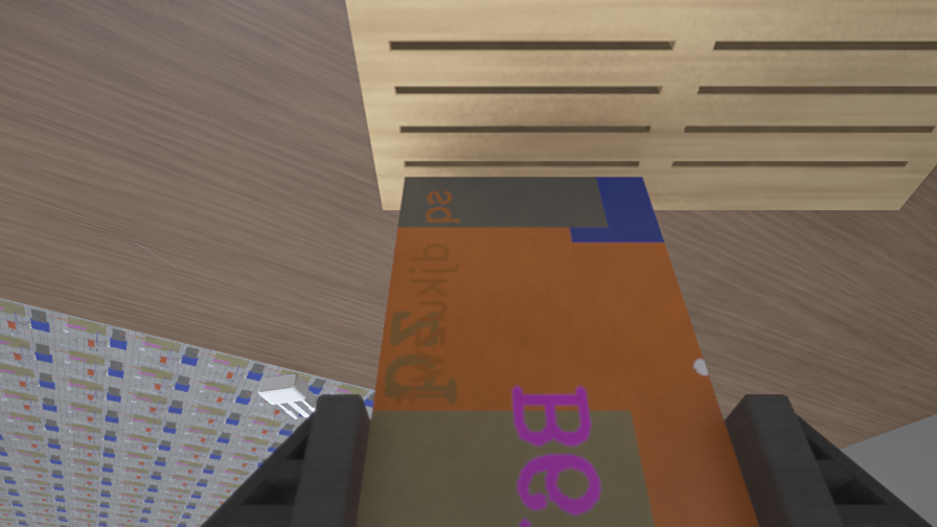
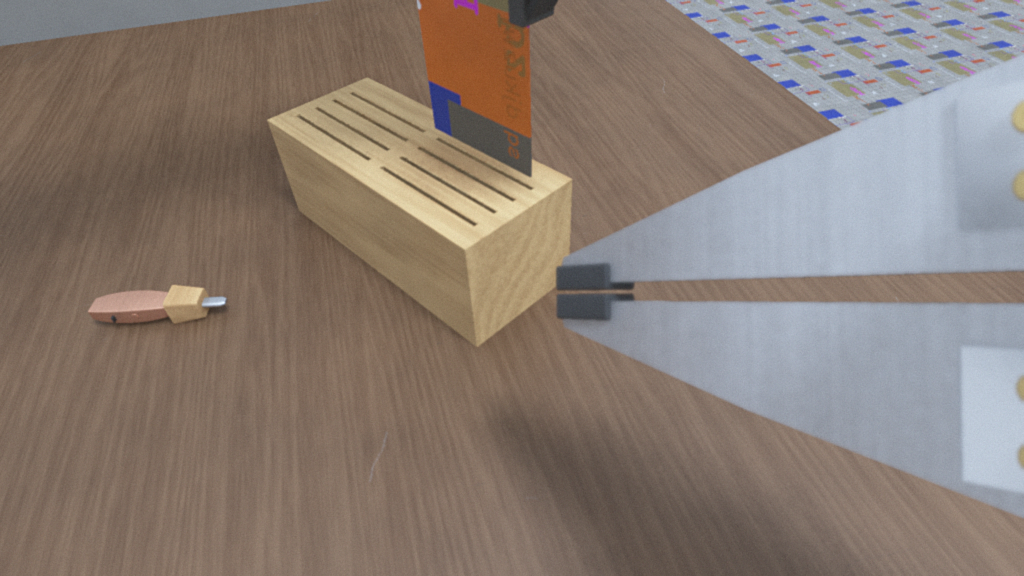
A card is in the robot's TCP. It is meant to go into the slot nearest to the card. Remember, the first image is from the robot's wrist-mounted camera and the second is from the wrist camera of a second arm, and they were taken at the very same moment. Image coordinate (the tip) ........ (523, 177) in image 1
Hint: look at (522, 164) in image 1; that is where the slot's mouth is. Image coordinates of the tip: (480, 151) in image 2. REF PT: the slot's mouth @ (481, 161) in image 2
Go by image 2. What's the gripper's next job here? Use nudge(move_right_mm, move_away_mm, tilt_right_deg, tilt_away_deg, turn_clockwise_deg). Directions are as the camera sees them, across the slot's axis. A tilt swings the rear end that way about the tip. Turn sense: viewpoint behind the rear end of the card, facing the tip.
nudge(0.0, 0.0, 0, 0, 0)
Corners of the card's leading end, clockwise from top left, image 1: (410, 175), (636, 175), (635, 179), (411, 179)
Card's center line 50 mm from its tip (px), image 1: (542, 373)
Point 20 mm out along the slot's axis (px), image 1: (528, 224)
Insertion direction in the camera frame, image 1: [0.00, -0.75, 0.67]
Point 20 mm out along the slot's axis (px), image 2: (477, 115)
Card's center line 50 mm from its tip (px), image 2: (469, 19)
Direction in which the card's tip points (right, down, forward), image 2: [0.04, 0.71, 0.70]
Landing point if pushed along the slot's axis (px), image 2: (481, 161)
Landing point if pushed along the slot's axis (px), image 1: (522, 164)
